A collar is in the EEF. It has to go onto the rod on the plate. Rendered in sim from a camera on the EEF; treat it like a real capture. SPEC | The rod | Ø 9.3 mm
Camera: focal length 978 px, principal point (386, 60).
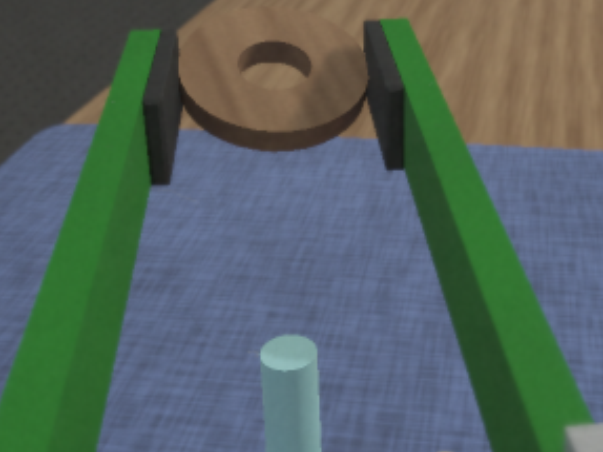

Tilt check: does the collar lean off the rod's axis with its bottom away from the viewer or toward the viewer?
away
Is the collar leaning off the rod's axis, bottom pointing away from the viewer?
yes
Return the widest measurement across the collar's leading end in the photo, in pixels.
187
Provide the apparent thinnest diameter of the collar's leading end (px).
125
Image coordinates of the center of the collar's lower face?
(273, 86)
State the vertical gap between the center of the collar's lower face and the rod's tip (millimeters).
49
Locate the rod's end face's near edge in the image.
(289, 370)
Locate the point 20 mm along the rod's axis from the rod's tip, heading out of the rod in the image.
(282, 245)
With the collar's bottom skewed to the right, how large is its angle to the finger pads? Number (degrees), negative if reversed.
-5.2
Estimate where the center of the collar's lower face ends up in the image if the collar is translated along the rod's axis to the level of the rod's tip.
(288, 375)
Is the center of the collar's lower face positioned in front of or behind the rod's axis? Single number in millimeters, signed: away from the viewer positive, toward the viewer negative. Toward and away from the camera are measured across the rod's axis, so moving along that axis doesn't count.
-6
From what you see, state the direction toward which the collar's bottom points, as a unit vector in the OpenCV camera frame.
[-0.13, 0.76, 0.64]
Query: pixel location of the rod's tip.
(288, 352)
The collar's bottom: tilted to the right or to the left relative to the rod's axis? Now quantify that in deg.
5.2 degrees left
